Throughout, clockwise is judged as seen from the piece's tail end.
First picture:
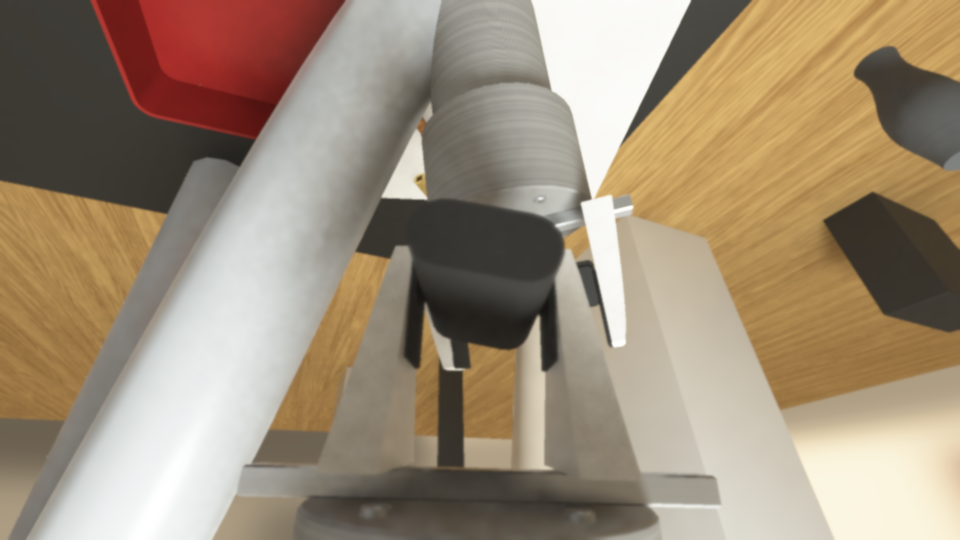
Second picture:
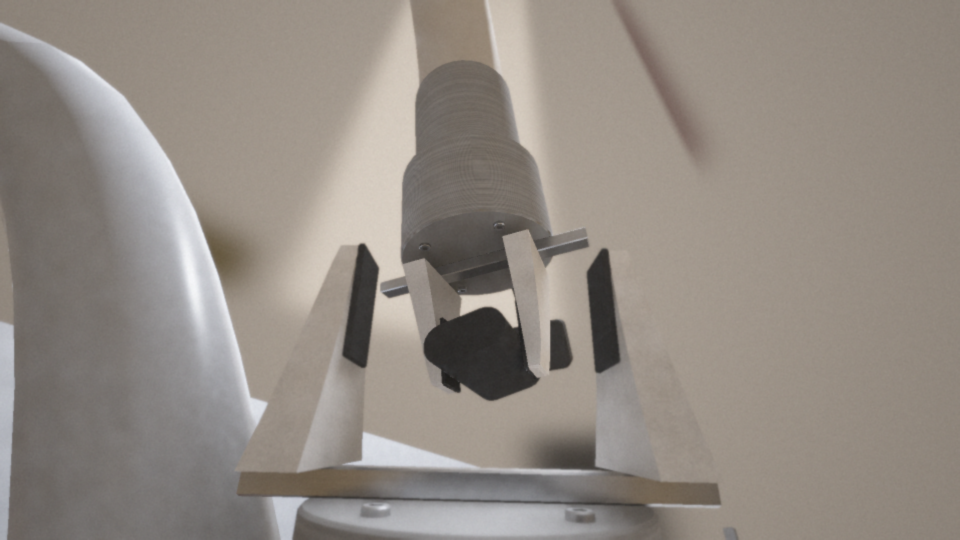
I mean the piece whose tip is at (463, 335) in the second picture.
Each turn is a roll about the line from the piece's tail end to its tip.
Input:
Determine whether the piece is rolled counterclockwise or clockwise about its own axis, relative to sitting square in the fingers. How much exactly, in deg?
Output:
Clockwise, 10°
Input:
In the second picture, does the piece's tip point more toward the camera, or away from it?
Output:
Toward
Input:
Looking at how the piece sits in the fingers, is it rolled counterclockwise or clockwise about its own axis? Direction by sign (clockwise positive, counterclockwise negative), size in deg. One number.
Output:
+10
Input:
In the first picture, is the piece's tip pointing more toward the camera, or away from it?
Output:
Away
